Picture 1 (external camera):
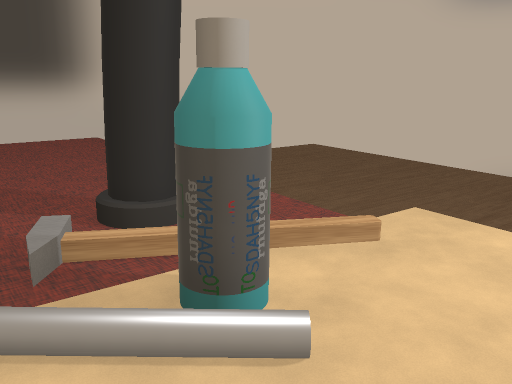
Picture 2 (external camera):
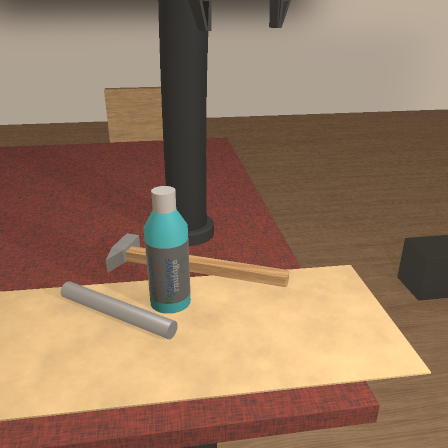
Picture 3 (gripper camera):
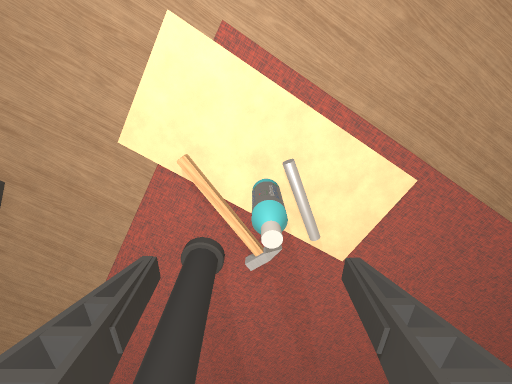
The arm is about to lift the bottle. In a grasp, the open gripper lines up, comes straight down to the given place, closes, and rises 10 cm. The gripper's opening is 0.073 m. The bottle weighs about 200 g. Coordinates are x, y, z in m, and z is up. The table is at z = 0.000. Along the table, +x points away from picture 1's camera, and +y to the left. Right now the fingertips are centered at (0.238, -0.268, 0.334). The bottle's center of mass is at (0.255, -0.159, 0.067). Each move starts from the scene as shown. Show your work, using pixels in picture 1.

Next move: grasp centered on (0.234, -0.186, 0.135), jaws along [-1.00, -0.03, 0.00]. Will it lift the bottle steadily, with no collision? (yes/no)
Open fingertips: (270, 68) and (281, 65)
Their height above the table: 0.135 m
Way in: clear.
Between the pads: nothing. They close 0.007 m to the side of it.
Answer: no

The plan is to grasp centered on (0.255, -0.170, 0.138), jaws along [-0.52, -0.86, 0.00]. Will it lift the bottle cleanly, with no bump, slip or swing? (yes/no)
Open fingertips: (191, 62) and (307, 61)
Their height above the table: 0.138 m
Way in: clear.
The fingers overlap it by 0.020 m from their tips.
Width at the pads: 0.028 m
Once gripped, the pads press on it about 5° from head-on.
Weight: about 200 g
Center of mass: (223, 190), 0.006 m horizontally from the middle of where it's gripped
The pads can hold that.
Answer: yes

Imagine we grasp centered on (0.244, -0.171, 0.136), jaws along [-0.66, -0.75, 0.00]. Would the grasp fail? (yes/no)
Open fingertips: (197, 64) and (304, 63)
Their height above the table: 0.136 m
Way in: clear.
The fingers overlap it by 0.022 m from their tips.
Width at the pads: 0.029 m
Once gripped, the pads press on it head-on.
Weight: about 200 g
Center of mass: (223, 190), 0.000 m horizontally from the middle of where it's gripped
The pads can hold that.
Answer: no

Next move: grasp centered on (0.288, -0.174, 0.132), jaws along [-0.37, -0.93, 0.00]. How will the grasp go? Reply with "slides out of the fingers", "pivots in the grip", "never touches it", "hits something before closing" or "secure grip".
Open fingertips: (198, 72) and (310, 73)
Their height above the table: 0.132 m
Way in: clear.
Between the pads: nothing. They close 0.017 m to the side of it.
Answer: never touches it

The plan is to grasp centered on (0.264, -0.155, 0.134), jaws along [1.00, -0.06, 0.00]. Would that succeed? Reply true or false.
Open fingertips: (206, 68) and (225, 70)
Their height above the table: 0.134 m
Way in: clear.
The fingers overlap it by 0.025 m from their tips.
Width at the pads: 0.029 m
Once gripped, the pads press on it head-on.
Weight: about 200 g
Center of mass: (223, 190), 0.004 m horizontally from the middle of where it's gripped
The pads can hold that.
Answer: true
